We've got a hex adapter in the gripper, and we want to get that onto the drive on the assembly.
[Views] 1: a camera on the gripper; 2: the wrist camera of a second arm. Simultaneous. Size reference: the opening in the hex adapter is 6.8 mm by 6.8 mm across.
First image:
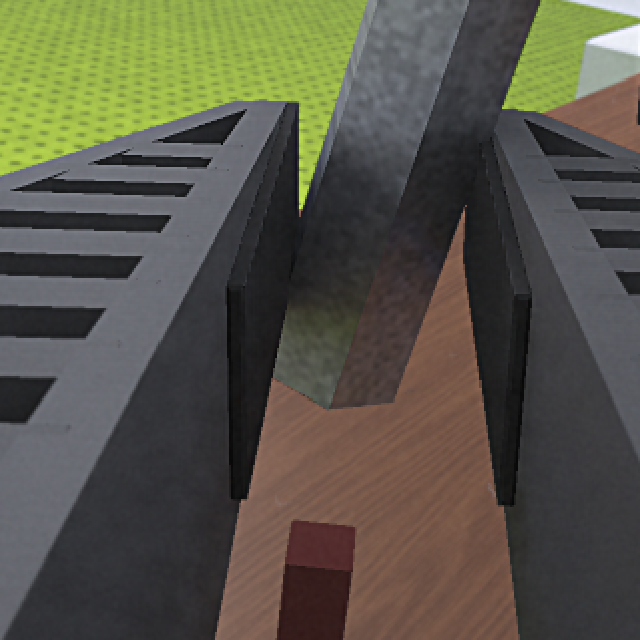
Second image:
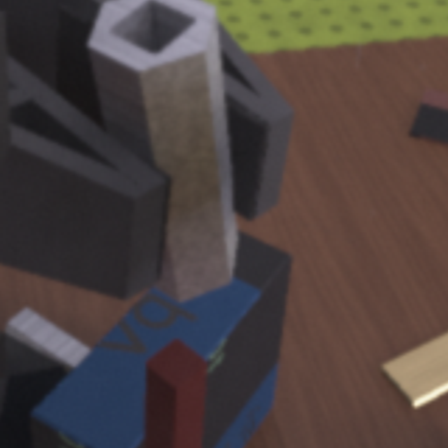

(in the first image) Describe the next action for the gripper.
Swing the hex adapter's upper end 11 degrees left, pivoting on its lower end. Turn it 5 degrees clockwise, as seen from its upper end. Move the hex adapter 0.0015 m right. Then push it straight on.

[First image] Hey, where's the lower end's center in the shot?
(326, 368)

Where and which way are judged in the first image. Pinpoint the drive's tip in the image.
(321, 544)

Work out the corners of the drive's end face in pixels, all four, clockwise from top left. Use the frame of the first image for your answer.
(291, 519), (356, 526), (352, 571), (284, 563)

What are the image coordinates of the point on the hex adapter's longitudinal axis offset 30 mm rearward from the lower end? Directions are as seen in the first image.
(433, 54)

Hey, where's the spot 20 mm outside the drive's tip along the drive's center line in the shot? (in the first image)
(344, 359)

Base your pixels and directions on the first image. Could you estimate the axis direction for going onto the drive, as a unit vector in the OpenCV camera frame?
[-0.13, 0.93, 0.33]

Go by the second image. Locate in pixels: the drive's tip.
(176, 362)

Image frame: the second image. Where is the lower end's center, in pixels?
(188, 259)

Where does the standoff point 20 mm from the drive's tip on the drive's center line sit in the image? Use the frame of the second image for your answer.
(181, 259)

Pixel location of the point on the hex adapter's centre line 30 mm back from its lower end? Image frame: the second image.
(162, 90)

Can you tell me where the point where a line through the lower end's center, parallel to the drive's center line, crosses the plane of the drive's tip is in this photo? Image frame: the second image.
(183, 356)

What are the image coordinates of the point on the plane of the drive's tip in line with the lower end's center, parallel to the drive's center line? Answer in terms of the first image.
(306, 543)

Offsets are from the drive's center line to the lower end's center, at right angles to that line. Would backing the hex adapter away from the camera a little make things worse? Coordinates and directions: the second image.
Yes

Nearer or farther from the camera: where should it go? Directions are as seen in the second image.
nearer
